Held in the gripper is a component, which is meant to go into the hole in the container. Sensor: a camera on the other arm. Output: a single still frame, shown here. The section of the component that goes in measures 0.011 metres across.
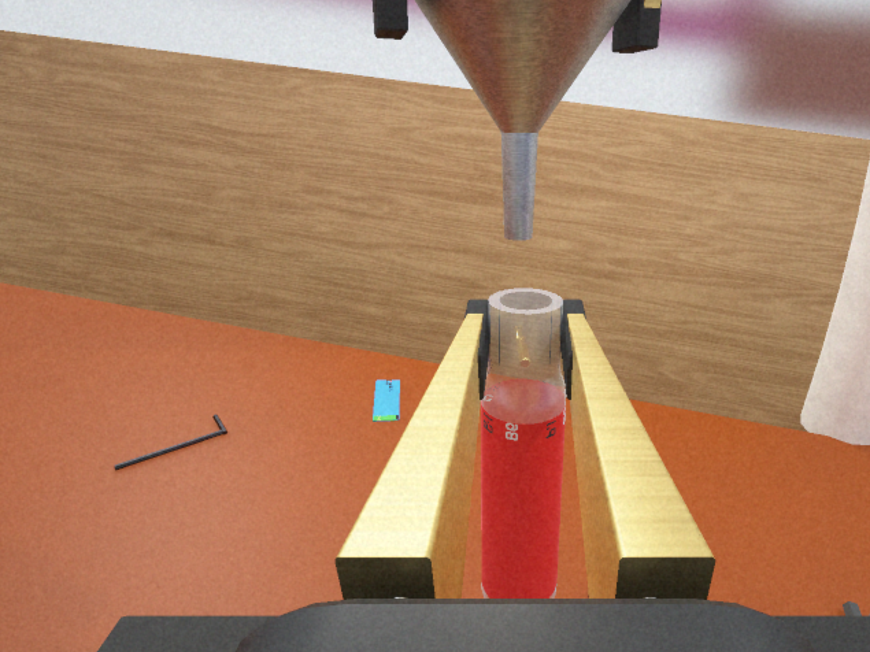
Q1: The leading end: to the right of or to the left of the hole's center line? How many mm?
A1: left, 3 mm

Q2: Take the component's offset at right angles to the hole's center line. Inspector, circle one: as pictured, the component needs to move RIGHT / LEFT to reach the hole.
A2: Right

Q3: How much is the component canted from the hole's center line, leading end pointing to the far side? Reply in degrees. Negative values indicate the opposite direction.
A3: 0
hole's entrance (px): (525, 300)
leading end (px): (518, 237)
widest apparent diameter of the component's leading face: 28 px
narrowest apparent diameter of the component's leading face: 6 px
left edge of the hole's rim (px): (499, 299)
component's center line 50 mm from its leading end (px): (520, 66)
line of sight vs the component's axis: 77°
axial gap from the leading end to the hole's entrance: 21 mm
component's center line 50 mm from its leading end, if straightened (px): (521, 66)
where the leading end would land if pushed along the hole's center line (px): (517, 300)
